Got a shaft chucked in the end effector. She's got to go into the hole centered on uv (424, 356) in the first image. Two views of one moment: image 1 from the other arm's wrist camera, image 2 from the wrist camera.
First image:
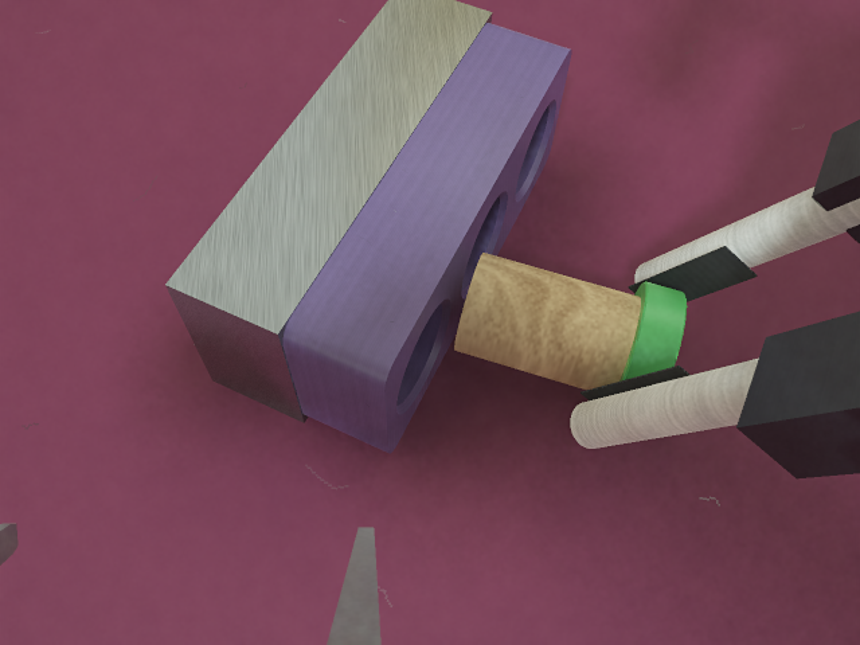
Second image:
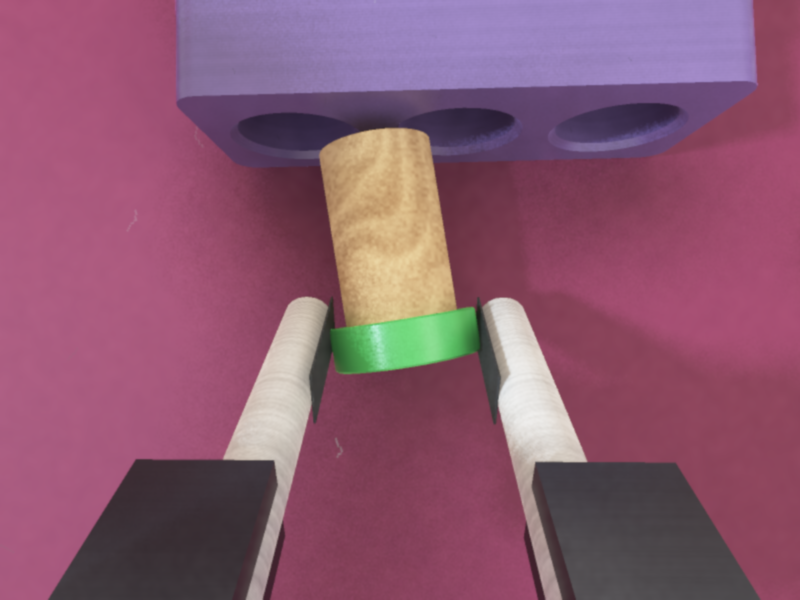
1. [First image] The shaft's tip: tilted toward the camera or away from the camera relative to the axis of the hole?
toward
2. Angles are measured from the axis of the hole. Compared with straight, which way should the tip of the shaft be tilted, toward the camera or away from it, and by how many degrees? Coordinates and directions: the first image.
Away from the camera, 5°
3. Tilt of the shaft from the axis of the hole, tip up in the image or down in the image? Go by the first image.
down
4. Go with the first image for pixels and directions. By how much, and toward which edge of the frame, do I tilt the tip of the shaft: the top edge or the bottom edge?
6° toward the top edge
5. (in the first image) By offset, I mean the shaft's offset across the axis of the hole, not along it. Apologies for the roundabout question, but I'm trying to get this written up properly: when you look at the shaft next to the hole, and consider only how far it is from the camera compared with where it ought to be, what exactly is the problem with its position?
It's too far from the camera
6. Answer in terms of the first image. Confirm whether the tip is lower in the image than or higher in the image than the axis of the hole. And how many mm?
20.4 mm higher
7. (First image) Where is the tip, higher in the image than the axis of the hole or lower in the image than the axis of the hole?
higher
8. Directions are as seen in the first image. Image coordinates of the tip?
(469, 301)
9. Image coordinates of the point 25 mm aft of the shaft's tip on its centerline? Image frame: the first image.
(549, 324)
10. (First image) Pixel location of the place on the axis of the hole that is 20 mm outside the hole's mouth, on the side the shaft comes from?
(487, 383)
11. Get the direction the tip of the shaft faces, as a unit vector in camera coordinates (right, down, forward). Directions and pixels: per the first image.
[-0.95, -0.28, 0.11]
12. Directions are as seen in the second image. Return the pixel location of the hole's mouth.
(297, 138)
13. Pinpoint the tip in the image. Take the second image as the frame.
(374, 149)
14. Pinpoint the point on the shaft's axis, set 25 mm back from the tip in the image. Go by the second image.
(388, 237)
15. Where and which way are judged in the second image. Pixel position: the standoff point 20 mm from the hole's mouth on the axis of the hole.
(299, 208)
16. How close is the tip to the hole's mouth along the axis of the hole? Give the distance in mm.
4.5 mm
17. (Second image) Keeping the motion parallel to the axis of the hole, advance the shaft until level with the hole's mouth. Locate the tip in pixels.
(374, 133)
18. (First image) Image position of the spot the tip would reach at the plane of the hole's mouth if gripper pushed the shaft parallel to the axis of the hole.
(455, 296)
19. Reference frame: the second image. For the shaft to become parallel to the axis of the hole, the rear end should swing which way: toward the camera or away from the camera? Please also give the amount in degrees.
1° toward
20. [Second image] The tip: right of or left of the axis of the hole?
right
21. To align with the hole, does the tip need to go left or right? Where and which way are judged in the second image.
left
